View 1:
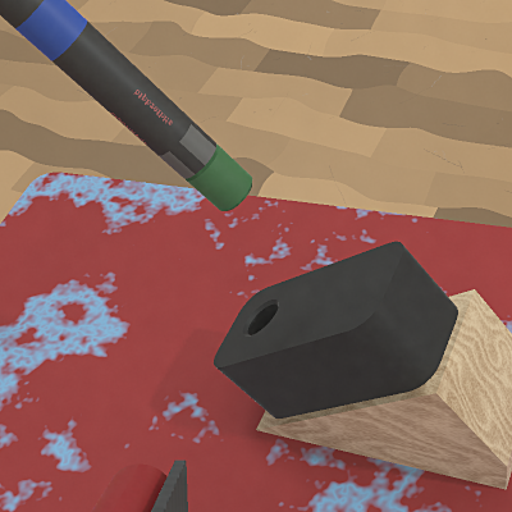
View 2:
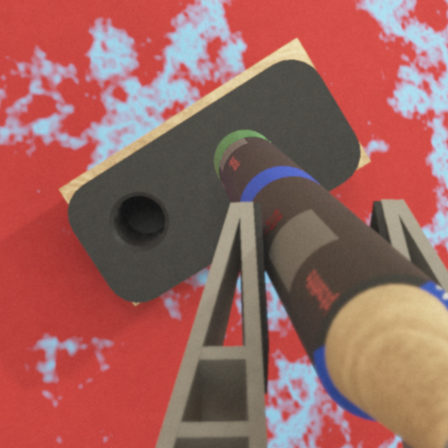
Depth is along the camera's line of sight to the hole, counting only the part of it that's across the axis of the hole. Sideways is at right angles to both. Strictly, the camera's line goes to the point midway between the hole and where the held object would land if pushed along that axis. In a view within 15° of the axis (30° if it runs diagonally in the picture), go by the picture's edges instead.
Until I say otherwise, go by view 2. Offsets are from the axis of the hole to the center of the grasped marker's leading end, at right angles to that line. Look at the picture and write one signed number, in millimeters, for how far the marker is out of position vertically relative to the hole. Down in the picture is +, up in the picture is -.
-18.9 mm

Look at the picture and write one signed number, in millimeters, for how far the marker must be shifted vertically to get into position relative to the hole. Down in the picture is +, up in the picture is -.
+18.9 mm

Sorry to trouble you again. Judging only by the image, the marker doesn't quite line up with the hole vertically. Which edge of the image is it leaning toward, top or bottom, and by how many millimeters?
Top, 18.9 mm

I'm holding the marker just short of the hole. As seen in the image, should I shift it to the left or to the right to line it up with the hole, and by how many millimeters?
To the left, 26.6 mm

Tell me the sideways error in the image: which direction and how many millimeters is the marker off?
Right, 26.6 mm

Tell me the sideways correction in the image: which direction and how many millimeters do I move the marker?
Left, 26.6 mm

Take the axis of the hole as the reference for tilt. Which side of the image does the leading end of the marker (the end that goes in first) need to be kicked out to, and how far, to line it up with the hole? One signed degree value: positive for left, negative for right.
-4°

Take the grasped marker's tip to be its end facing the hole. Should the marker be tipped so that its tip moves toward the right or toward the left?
Its tip should move toward the right.

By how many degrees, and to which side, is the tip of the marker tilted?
4° to the left

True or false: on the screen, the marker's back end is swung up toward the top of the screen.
False
